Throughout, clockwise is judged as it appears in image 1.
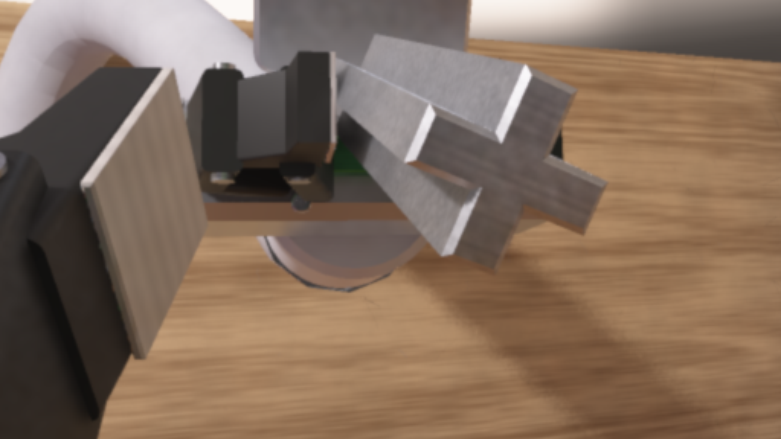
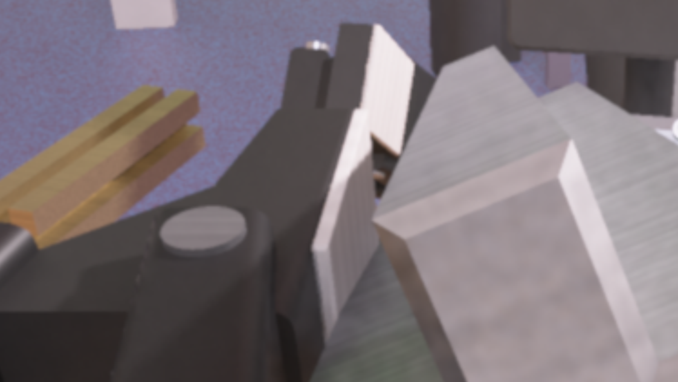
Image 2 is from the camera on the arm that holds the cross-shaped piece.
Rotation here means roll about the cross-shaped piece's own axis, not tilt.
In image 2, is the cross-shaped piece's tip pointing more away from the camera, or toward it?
Away
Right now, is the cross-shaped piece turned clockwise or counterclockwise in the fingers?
Clockwise
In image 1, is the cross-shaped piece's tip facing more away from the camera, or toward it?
Toward
